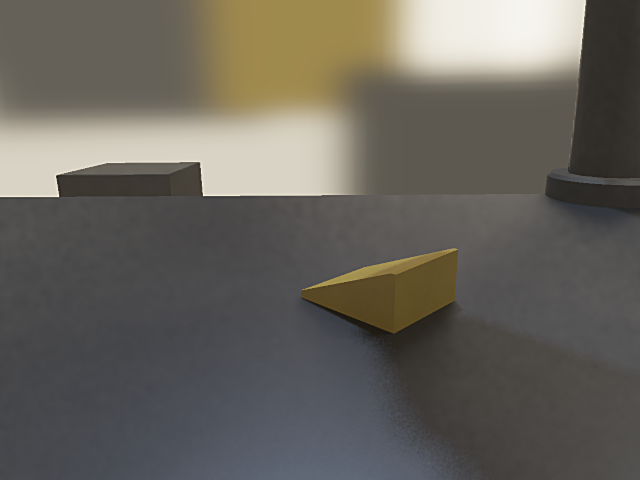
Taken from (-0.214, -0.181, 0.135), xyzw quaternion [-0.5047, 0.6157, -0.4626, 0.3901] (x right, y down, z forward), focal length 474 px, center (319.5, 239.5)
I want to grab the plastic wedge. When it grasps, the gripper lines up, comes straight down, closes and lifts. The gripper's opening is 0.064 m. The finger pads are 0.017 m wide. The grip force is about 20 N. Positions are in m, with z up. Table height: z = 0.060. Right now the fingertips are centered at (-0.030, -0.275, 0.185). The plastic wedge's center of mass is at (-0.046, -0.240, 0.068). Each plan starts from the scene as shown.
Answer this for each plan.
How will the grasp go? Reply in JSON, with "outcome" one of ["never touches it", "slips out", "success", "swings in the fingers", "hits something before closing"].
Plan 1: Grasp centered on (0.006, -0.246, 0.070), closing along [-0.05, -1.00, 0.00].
{"outcome": "never touches it"}
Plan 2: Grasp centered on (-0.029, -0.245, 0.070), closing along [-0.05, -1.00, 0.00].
{"outcome": "slips out"}
